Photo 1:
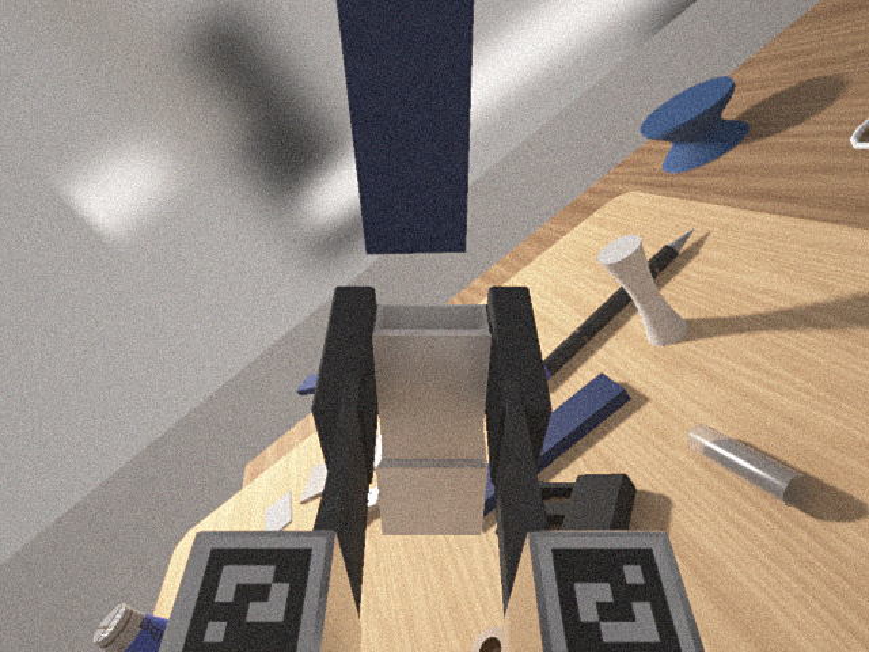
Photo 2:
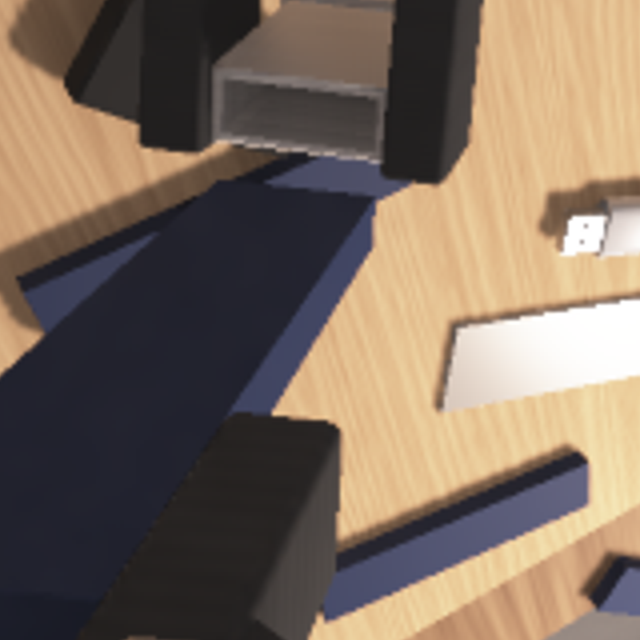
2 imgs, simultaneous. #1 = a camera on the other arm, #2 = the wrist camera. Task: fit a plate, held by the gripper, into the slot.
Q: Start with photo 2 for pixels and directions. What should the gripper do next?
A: Swing the plate's back end 5 degrees toward the bottom of the picture, pivoting on its leading end. Move the plate 1.9 mm to the left and 8.6 mm toward the top of the picture. Then guide it straight in.

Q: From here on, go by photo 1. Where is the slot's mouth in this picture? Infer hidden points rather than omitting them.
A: (431, 317)

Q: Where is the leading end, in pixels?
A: (416, 244)

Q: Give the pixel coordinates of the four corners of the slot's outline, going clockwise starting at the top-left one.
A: (382, 306), (481, 306), (484, 329), (379, 329)

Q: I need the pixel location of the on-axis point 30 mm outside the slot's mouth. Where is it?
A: (431, 167)

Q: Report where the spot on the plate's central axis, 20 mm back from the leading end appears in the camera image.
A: (412, 145)

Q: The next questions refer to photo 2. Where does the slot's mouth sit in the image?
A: (299, 115)

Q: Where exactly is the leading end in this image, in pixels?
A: (296, 213)

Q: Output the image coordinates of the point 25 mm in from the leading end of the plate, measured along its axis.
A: (238, 282)

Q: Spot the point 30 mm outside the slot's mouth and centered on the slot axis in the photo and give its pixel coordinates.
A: (225, 203)

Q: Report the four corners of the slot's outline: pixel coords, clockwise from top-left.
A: (221, 77), (378, 98), (375, 153), (220, 133)

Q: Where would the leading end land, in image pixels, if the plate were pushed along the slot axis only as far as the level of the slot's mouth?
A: (320, 179)

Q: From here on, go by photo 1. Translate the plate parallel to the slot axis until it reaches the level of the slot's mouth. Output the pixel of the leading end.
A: (417, 293)

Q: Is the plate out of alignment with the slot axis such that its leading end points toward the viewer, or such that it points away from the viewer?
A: Away

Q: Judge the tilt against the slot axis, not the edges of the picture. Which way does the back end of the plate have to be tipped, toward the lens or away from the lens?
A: Away from the lens
